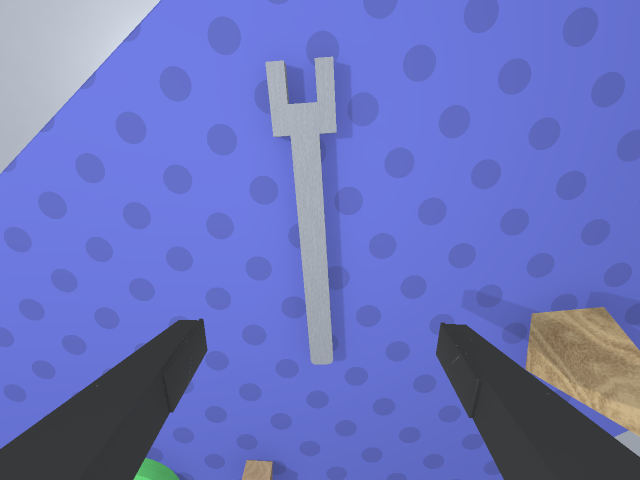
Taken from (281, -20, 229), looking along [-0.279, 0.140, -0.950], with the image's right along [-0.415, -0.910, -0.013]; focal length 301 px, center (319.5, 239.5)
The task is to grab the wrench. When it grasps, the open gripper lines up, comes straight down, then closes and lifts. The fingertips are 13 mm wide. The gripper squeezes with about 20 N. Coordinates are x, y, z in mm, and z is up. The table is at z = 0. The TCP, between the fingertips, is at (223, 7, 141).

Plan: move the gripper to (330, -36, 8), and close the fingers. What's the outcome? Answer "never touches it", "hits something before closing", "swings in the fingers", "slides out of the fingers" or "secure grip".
swings in the fingers

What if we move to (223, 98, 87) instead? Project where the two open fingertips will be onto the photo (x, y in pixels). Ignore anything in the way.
(101, 332) and (244, 334)
